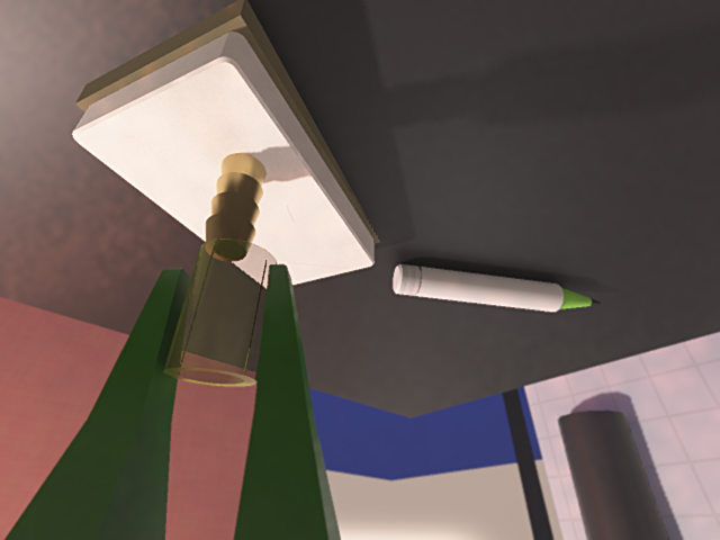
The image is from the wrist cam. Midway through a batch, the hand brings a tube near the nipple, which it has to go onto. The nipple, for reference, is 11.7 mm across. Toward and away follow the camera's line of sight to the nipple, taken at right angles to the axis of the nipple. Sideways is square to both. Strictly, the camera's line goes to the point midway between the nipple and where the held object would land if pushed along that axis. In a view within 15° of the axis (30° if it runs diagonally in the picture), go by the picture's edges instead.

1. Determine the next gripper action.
Swing the tube's tail end 6 degrees towards the camera, pivoting on its leading end. Move the tube 3.2 mm left and 1.3 mm away from the camera. Then push it straight on.
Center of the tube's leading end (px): (239, 258)
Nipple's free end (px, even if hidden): (226, 250)
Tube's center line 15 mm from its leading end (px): (225, 320)
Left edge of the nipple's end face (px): (205, 246)
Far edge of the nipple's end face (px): (224, 261)
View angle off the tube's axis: 63 degrees
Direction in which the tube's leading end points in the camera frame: [0.05, -0.88, 0.47]
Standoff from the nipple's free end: 2.1 mm
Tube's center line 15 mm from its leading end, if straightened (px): (228, 318)
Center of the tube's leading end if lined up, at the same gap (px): (224, 258)
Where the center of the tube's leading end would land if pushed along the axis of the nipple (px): (241, 250)
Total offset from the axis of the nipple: 3.5 mm
